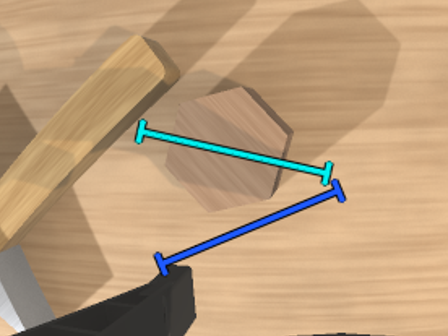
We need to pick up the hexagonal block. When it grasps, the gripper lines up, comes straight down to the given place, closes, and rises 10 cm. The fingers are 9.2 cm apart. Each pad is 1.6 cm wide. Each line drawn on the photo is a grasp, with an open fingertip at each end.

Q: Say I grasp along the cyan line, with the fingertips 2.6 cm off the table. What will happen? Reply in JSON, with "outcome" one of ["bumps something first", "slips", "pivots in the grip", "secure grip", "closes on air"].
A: {"outcome": "secure grip"}
